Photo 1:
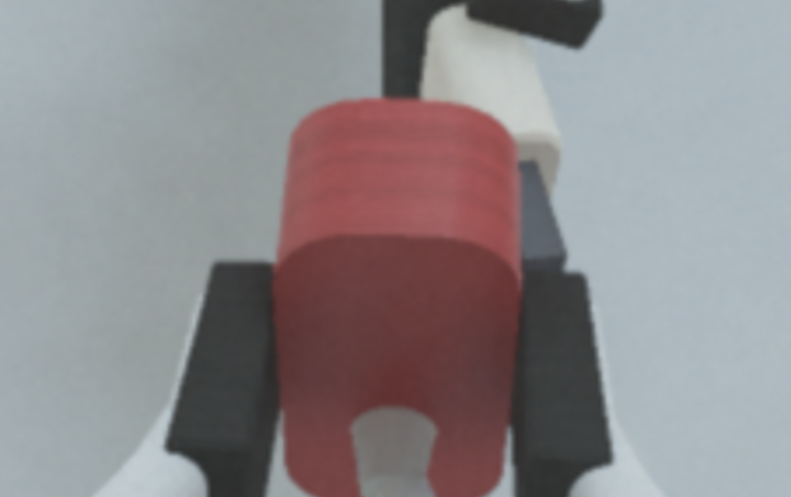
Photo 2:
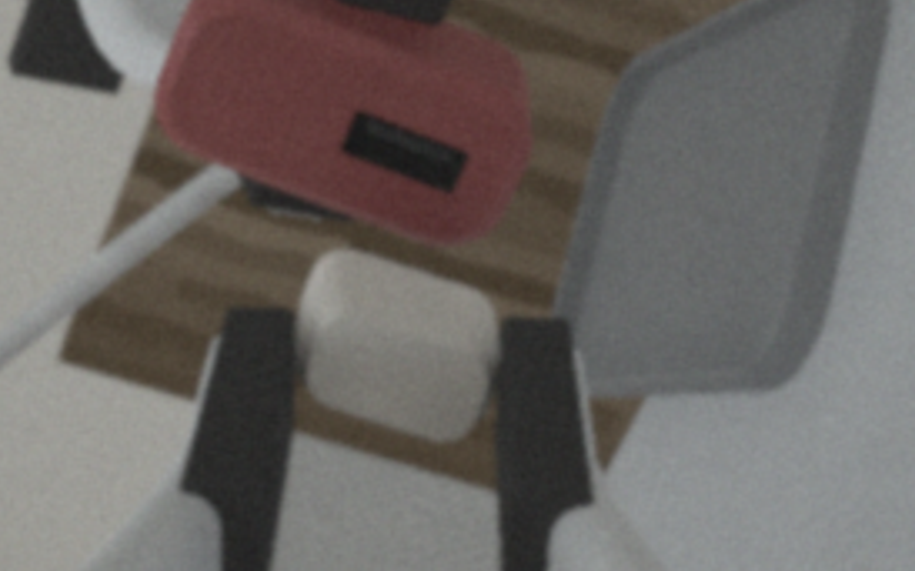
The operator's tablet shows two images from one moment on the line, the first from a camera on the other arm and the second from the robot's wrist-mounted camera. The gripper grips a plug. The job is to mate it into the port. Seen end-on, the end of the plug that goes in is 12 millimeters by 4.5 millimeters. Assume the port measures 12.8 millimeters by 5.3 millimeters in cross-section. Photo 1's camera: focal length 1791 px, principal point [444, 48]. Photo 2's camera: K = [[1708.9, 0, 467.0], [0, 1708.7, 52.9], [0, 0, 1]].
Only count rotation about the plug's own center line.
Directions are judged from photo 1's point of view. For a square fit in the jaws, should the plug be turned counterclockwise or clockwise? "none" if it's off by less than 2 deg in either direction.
clockwise
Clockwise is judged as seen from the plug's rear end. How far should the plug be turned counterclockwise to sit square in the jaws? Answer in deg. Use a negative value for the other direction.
16.7
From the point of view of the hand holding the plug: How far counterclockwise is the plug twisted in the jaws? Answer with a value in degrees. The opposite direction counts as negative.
-16.7
